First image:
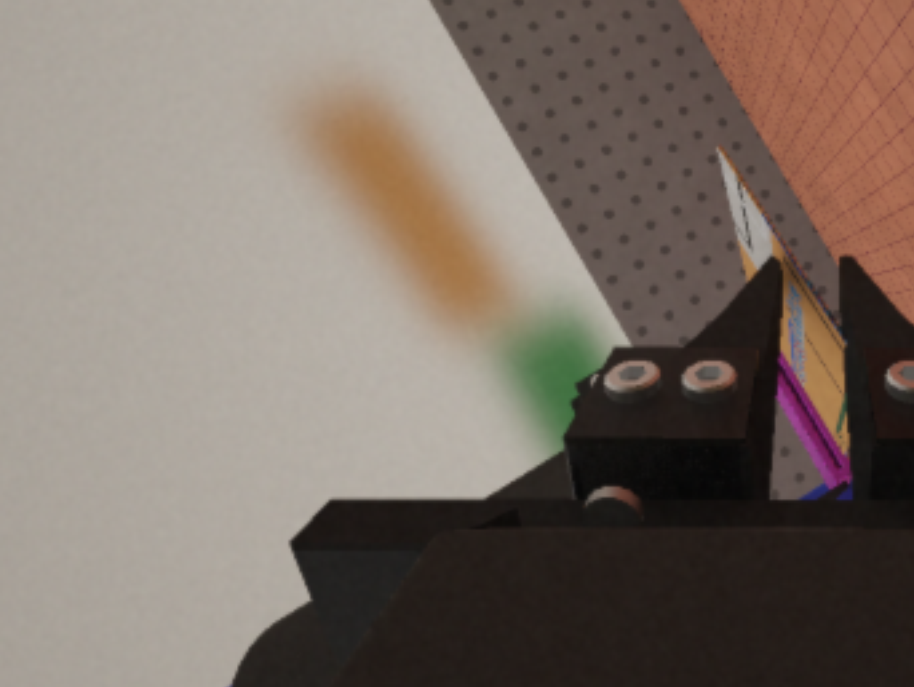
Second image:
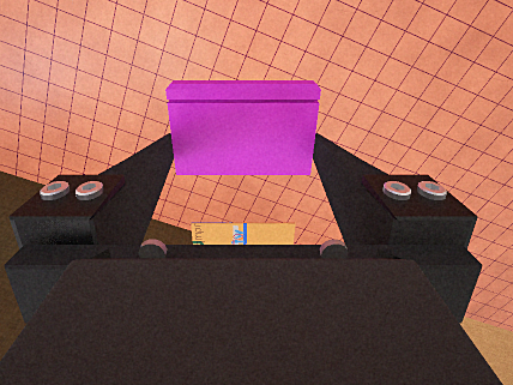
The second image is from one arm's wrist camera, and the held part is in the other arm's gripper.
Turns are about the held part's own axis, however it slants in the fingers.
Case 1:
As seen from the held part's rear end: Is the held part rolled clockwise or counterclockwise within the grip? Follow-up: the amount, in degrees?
31 degrees counterclockwise
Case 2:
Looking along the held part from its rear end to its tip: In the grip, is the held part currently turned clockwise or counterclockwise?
Counterclockwise
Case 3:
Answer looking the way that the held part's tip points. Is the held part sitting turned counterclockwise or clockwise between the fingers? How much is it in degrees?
31 degrees counterclockwise
